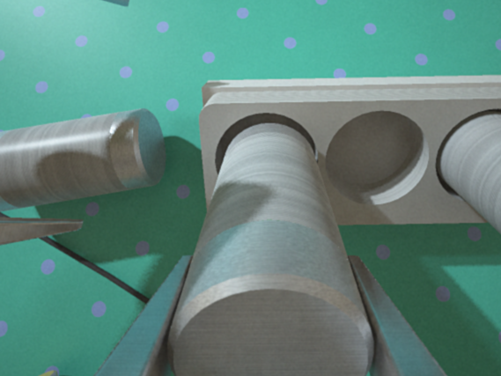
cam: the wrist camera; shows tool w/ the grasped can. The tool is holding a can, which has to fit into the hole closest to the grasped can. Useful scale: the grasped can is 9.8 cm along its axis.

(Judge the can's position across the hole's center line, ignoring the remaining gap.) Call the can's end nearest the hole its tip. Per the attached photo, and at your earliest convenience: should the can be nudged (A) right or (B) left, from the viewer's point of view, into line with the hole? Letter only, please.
B
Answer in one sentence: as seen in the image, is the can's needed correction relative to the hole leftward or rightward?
Its needed correction is leftward.
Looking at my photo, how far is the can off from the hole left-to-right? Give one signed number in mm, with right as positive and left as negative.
+1.8 mm
